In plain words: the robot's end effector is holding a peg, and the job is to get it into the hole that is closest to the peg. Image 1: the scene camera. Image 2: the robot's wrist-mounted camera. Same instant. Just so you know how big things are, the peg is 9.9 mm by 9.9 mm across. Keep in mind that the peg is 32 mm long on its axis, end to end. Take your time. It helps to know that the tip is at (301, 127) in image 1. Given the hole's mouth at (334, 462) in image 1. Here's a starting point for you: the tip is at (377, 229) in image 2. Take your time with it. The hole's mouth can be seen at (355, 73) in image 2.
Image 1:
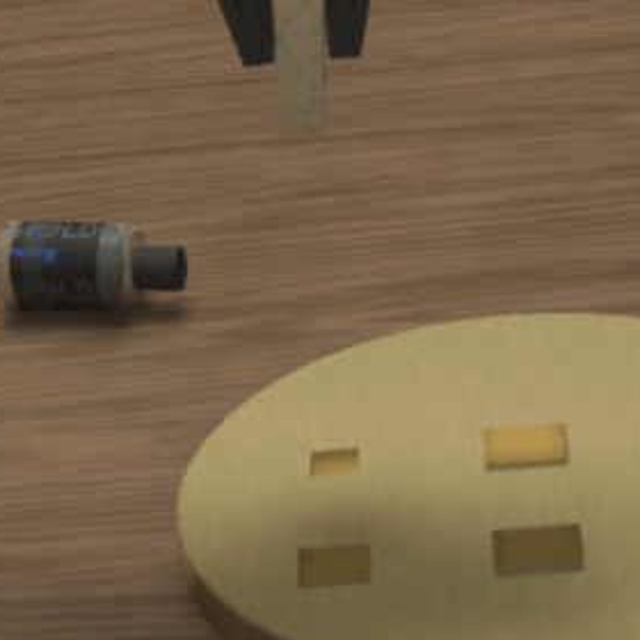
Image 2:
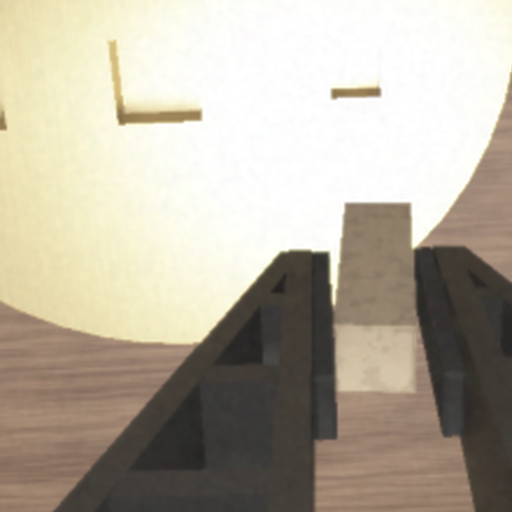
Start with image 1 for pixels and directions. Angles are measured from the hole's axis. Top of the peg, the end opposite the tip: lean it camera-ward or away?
Camera-ward

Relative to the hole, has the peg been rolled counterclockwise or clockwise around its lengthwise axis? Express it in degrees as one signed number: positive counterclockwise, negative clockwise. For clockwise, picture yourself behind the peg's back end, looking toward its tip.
-1

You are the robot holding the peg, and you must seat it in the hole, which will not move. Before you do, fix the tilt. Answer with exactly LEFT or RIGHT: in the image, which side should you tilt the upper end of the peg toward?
LEFT

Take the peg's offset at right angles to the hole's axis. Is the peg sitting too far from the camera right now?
Yes
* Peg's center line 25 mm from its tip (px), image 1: (299, 6)
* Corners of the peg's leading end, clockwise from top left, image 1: (281, 121), (323, 121), (322, 133), (280, 133)
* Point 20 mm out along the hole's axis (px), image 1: (326, 384)
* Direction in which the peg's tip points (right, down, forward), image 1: [0.02, 0.85, 0.53]
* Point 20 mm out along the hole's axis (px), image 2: (359, 97)
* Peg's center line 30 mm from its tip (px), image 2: (374, 350)
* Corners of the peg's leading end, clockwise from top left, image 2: (347, 203), (408, 203), (407, 255), (348, 254)
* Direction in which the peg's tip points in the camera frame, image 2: [0.06, -0.48, 0.88]
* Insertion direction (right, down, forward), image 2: [-0.01, -0.37, 0.93]
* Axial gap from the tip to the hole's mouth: 79.0 mm
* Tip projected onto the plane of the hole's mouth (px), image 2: (355, 91)
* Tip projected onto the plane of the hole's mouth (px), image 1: (334, 453)
